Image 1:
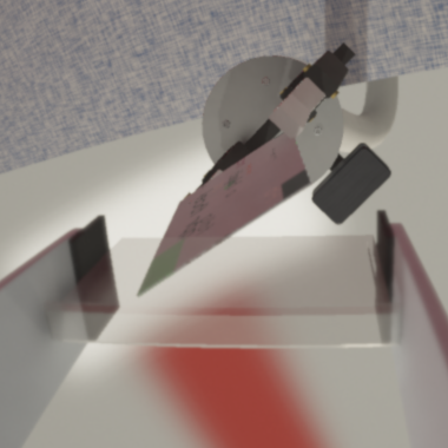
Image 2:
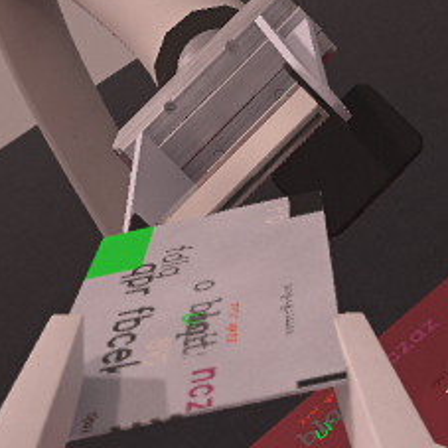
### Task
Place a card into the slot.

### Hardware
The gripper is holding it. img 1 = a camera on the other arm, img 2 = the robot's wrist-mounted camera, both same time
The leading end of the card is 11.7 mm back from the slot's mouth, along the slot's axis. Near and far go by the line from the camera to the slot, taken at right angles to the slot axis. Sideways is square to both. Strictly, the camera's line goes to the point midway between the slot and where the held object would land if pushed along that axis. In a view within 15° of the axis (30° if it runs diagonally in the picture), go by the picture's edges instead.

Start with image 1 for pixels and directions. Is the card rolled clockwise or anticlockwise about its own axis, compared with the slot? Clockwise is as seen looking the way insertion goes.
clockwise
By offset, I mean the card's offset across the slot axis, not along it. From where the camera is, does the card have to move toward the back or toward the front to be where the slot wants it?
front
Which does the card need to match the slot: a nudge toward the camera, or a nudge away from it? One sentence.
It needs a nudge toward the camera.
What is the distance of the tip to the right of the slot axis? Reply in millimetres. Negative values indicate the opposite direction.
-5
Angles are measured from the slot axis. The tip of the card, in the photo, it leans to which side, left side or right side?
right
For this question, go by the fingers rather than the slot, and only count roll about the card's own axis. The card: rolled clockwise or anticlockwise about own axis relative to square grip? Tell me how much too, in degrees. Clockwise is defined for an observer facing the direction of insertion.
anticlockwise, 14°
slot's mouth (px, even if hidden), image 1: (243, 245)
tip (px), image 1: (219, 242)
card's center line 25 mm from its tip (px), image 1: (225, 211)
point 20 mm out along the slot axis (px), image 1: (254, 217)
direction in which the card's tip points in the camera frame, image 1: [0.13, 0.32, -0.94]
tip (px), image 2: (211, 215)
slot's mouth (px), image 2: (243, 190)
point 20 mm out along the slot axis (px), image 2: (247, 211)
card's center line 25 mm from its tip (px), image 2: (204, 257)
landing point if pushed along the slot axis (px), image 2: (210, 202)
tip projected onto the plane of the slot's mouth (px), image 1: (210, 260)
